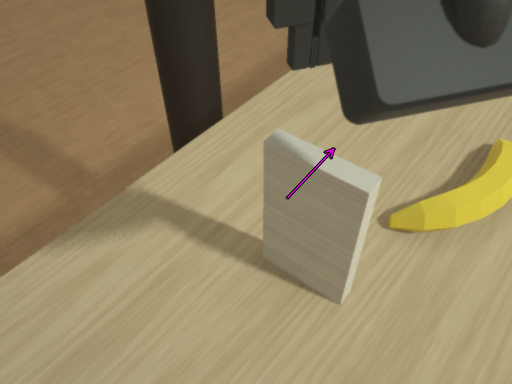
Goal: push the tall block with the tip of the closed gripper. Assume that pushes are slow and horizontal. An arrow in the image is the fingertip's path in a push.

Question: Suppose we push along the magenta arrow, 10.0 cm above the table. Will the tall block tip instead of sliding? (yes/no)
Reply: yes
